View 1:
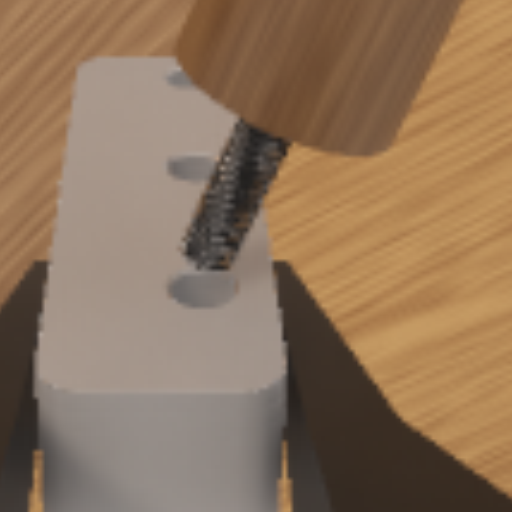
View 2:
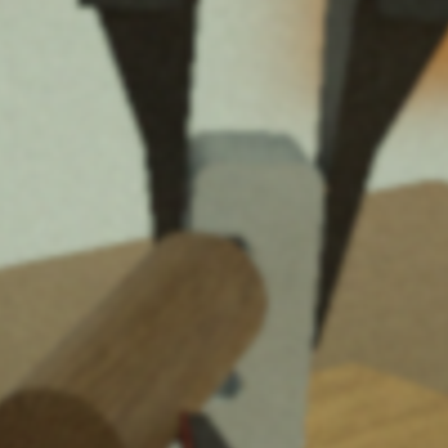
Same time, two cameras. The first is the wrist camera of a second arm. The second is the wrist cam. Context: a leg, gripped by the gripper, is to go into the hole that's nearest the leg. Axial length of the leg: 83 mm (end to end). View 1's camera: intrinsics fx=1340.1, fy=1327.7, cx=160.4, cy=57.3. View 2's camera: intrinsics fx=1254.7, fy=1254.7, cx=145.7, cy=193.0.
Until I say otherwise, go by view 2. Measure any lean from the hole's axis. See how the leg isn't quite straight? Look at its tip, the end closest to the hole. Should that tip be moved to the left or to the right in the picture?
Left

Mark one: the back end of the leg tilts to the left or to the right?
left

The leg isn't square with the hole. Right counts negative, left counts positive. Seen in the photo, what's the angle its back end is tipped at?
20°

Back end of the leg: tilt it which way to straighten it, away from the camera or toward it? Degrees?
Away from the camera, 8°

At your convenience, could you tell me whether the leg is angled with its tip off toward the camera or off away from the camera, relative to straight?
Away

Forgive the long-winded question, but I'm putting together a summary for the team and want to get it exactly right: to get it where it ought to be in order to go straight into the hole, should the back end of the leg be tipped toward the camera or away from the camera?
Away
